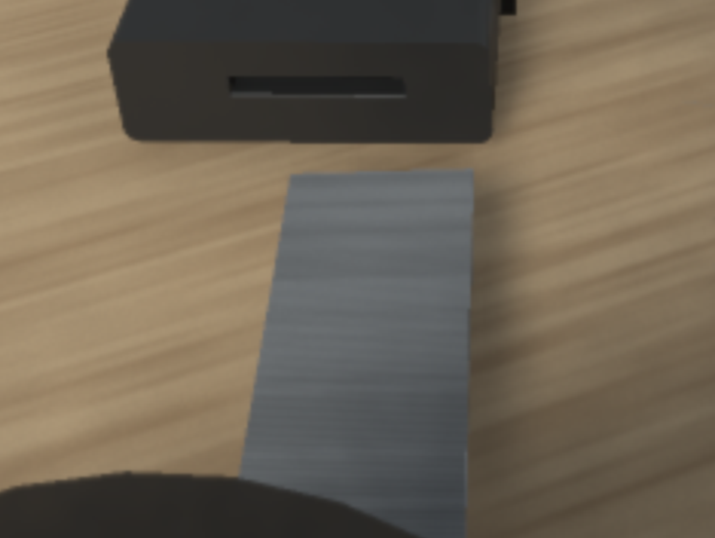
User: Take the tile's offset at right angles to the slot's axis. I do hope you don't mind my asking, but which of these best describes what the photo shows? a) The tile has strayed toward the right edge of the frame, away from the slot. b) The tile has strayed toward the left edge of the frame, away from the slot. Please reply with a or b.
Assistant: a

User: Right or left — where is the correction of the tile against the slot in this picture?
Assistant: Left

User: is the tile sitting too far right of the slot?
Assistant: yes

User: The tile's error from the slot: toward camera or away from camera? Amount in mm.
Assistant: Toward camera, 4.4 mm.

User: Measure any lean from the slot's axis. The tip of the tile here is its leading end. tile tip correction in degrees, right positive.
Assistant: 2

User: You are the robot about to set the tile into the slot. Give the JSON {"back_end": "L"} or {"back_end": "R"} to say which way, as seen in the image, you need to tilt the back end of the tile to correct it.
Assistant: {"back_end": "L"}
